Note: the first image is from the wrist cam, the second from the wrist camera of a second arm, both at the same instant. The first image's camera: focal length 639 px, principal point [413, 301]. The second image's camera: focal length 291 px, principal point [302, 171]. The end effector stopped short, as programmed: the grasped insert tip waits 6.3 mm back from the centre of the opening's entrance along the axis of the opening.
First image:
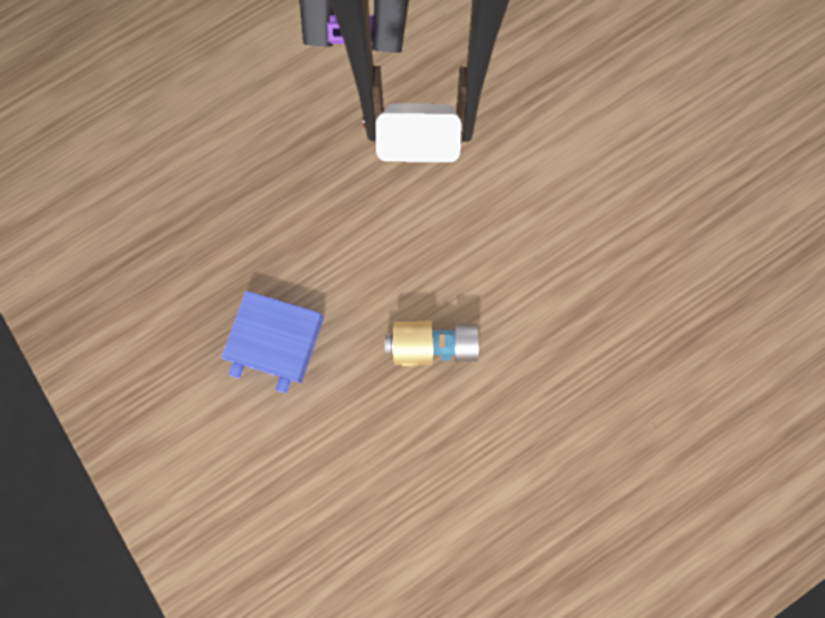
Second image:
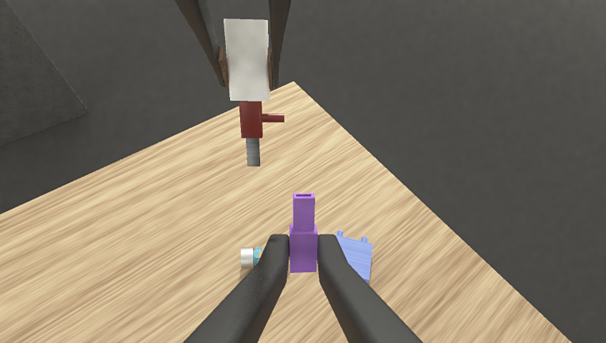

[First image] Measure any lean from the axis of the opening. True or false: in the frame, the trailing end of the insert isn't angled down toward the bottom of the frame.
True

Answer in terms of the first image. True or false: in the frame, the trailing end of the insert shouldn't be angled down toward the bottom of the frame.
False

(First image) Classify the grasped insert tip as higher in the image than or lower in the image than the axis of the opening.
lower

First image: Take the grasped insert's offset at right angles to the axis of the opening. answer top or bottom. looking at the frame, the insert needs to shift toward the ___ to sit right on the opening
top
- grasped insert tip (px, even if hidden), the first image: [421, 113]
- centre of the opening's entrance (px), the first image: [343, 32]
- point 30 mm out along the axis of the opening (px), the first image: [329, 37]
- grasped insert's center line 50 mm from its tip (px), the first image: [419, 131]
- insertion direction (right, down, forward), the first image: [0.02, -0.43, 0.90]
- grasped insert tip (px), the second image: [254, 165]
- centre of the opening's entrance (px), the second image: [303, 195]
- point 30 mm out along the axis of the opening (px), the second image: [304, 125]
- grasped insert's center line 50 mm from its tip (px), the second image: [248, 54]
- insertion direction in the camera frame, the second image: [-0.01, 0.94, 0.34]
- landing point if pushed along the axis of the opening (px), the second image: [254, 178]
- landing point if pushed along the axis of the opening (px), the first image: [421, 109]

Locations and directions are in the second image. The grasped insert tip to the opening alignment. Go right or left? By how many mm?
right, 22 mm

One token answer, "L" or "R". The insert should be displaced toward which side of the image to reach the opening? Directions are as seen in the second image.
R
